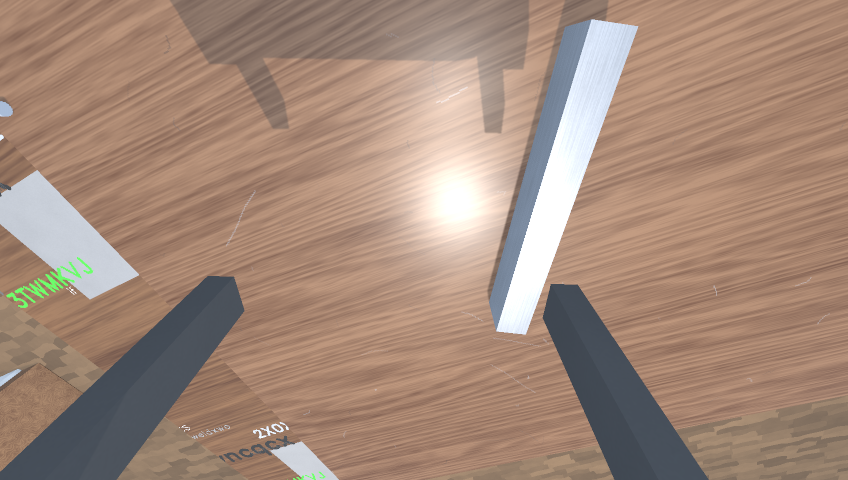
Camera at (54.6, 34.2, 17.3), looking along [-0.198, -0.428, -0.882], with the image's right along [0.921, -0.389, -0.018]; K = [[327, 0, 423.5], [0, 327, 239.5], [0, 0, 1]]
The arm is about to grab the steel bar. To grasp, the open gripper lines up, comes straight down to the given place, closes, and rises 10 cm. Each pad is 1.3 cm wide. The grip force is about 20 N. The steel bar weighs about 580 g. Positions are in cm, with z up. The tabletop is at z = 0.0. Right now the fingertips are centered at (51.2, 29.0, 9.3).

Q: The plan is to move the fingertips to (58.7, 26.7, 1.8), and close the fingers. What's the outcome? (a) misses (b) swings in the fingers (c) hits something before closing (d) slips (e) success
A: e

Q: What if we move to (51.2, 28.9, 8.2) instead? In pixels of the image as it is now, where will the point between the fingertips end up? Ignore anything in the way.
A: (396, 275)

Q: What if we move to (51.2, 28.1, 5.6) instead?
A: (410, 256)

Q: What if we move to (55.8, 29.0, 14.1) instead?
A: (638, 407)

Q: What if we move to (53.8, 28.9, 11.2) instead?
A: (482, 313)
